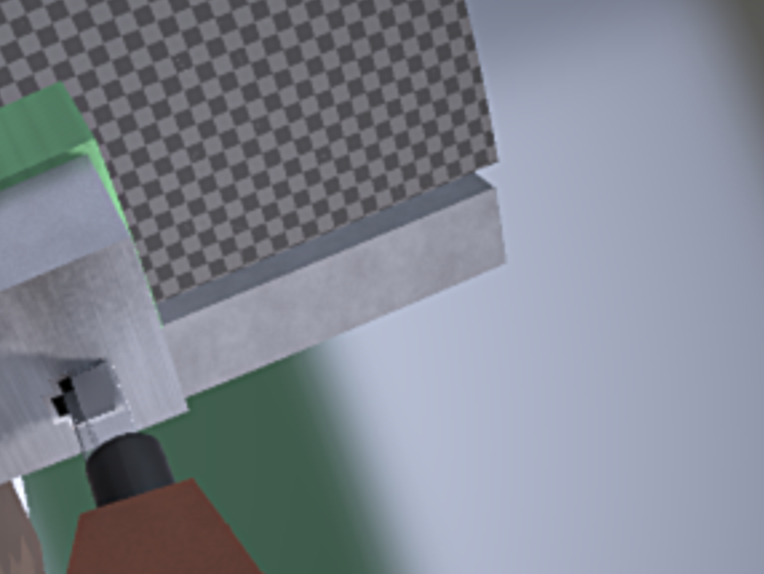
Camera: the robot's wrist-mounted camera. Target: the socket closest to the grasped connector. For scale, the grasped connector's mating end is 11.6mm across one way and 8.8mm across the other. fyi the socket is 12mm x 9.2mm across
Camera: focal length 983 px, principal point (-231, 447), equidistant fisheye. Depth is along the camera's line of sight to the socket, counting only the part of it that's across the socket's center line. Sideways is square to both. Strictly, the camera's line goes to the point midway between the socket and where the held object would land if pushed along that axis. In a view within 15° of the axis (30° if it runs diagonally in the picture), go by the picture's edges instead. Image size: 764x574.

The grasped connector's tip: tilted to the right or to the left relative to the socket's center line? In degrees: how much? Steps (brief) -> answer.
Tip at (99, 389)
10 mm back along its center line: (116, 438)
If it were straight, that would be at (116, 438)
The difference has a component of 0.2 px to the left
At about 6.55 px/mm, that's 0.2 / 6.55 = 0.0 mm
Its rear end leans asin(0.0 / 10) = 0° that way
Answer: 0°

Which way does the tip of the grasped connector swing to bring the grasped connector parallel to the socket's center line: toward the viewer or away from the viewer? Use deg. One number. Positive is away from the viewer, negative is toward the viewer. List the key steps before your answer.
If it were straight, the grasped connector would be seen about 51° from end-on
It's seen about 51° from end-on
Its rear end leans 51 - 51 = 0°
Answer: 0

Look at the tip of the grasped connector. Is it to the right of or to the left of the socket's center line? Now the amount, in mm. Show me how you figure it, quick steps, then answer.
Tip at (99, 389), socket at (87, 395)
Gap along the axis ≈ 0.2 mm
Pushed straight in, it lands at (98, 388)
Its miss has a component of 12.8 px to the right
Scale that way ≈ 6.27 px/mm
Offset = 12.8 / 6.27 = 2.0 mm
Answer: 2.0 mm right
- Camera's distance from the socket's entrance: 15.7 cm
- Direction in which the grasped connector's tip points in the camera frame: [-0.06, -0.77, 0.64]
